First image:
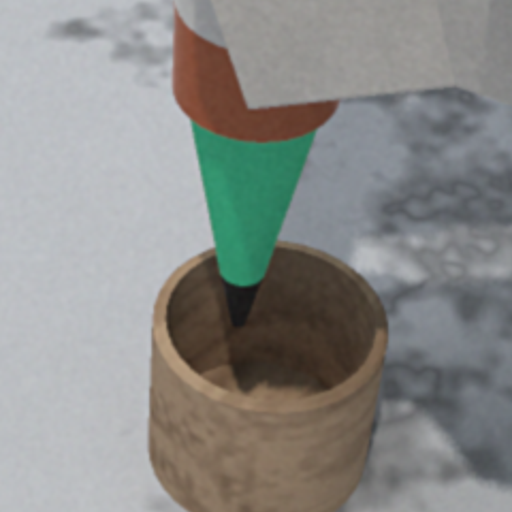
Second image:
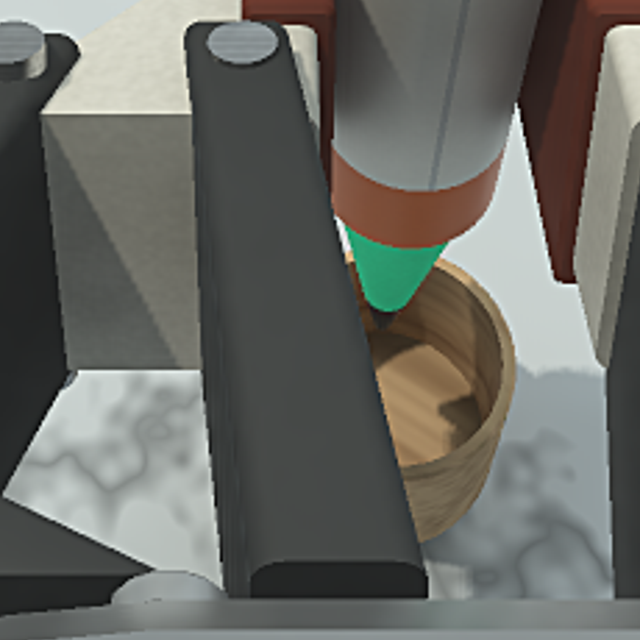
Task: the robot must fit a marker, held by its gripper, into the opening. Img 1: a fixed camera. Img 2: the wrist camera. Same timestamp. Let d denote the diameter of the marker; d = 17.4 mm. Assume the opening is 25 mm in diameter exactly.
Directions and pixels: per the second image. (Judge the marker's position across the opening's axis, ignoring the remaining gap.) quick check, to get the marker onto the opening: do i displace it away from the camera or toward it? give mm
toward the camera, 4 mm
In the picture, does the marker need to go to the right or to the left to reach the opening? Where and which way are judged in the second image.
It needs to go to the right.
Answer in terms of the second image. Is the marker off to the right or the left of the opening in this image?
The left
